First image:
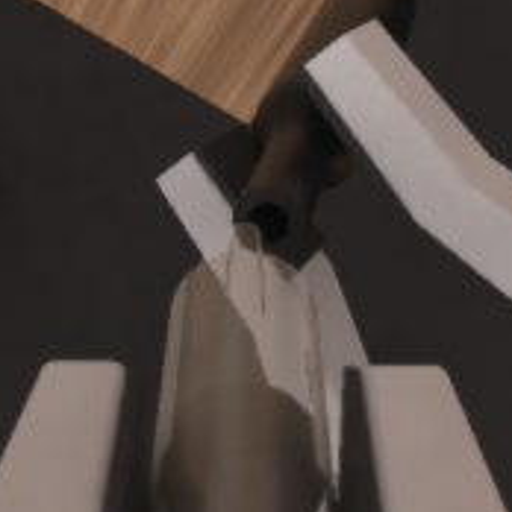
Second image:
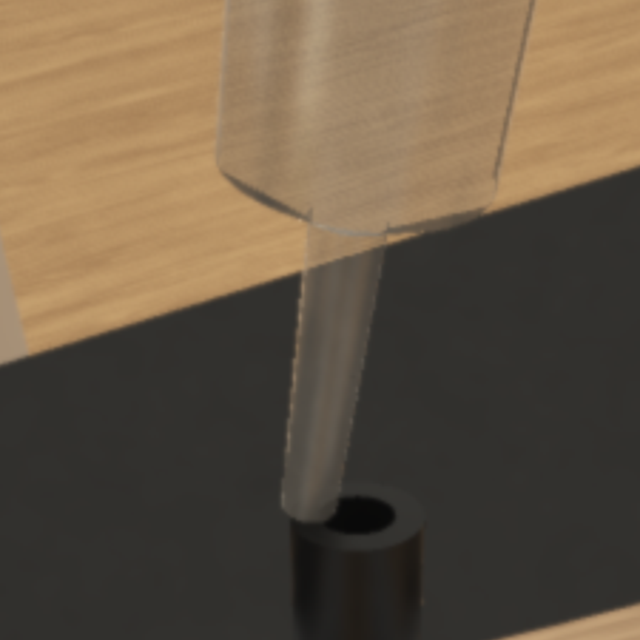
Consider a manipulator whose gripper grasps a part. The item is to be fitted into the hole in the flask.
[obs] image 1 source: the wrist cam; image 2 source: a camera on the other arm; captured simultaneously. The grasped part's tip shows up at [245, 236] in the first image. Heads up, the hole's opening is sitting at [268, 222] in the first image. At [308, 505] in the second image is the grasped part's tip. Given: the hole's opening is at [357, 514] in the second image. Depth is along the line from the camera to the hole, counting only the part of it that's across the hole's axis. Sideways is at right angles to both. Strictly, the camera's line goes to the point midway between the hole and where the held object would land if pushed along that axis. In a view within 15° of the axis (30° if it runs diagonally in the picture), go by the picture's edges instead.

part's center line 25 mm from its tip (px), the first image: [243, 322]
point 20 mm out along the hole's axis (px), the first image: [237, 286]
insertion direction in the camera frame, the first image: [0.23, -0.46, 0.86]
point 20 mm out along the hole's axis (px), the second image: [358, 223]
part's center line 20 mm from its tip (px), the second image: [347, 232]
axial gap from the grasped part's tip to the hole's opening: 0.5 mm
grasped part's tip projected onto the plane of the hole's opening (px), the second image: [308, 511]
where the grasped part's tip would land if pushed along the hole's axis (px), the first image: [245, 234]
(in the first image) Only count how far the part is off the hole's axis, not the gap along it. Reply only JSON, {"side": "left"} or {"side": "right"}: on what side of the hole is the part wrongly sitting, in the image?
{"side": "left"}
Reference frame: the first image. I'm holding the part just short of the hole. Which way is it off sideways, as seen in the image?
Left.
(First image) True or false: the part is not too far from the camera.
False
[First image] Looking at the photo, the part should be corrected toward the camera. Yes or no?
Yes
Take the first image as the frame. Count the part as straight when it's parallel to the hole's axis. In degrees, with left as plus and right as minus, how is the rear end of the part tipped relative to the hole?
-10°
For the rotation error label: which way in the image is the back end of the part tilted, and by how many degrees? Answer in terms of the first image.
Right, 10°
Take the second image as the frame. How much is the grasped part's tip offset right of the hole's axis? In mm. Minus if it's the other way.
-3.3
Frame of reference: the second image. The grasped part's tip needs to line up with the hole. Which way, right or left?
right
